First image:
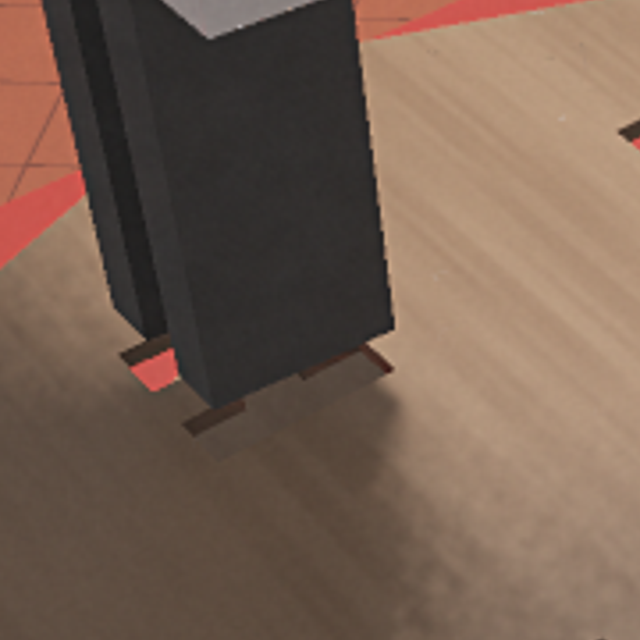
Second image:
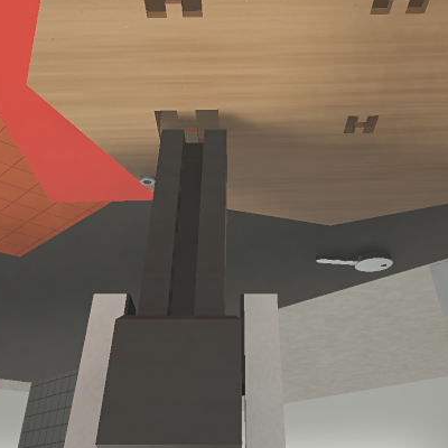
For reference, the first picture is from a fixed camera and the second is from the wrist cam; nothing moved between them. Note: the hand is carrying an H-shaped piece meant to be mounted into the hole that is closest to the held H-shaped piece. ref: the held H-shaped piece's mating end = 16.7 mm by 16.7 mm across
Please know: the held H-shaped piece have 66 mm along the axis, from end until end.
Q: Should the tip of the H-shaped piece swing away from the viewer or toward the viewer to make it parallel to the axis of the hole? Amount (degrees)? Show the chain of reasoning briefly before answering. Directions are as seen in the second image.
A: If it were straight, the H-shaped piece would be seen about 58° from end-on
It's seen about 54° from end-on
Its back end leans 58 - 54 = 4° toward the viewer, so its tip points away from the viewer
So: toward, 4°
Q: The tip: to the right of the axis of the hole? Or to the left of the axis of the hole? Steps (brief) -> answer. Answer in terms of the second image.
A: Tip at [196, 148], hole at [188, 128]
Gap along the axis ≈ 6.5 mm
Pushed straight in, it lands at [196, 128]
Its miss has a component of 8.2 px to the right
Scale that way ≈ 3.61 px/mm
Offset = 8.2 / 3.61 = 2.3 mm
So: right
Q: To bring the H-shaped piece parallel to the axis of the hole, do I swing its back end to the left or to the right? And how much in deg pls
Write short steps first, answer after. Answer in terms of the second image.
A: Tip at [196, 148]
50 mm back along its center line: [181, 358]
If it were straight, that would be at [189, 362]
The difference has a component of 7.7 px to the left
At about 5.04 px/mm, that's 7.7 / 5.04 = 1.5 mm
Its back end leans asin(1.5 / 50) = 2° that way, so its tip points to the right
So: right, 2°
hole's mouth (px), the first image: [256, 362]
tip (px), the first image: [253, 318]
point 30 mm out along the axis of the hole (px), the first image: [178, 66]
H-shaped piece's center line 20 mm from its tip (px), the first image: [215, 109]
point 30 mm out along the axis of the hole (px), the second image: [183, 234]
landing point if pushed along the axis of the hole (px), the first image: [268, 376]
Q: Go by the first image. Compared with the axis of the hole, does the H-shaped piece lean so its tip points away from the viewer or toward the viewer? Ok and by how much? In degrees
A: toward, 3°
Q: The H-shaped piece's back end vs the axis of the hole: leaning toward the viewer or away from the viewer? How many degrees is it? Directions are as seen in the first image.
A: away, 3°
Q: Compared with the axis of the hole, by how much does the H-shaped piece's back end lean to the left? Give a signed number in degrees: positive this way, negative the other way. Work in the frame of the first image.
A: -3
